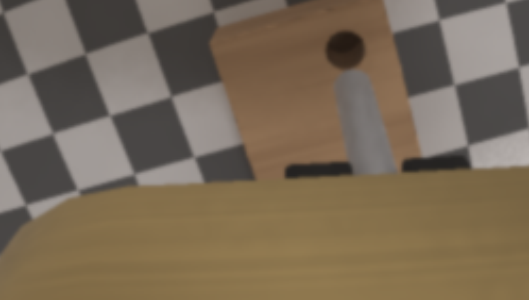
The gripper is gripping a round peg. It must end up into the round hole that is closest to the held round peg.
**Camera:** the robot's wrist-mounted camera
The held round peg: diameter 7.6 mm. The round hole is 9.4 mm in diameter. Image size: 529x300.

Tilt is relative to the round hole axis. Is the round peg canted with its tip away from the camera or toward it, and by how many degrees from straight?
Tip toward the camera, 10°
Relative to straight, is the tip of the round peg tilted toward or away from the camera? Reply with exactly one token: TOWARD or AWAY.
TOWARD
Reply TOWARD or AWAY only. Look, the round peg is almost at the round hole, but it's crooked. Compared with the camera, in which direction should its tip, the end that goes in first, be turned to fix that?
AWAY
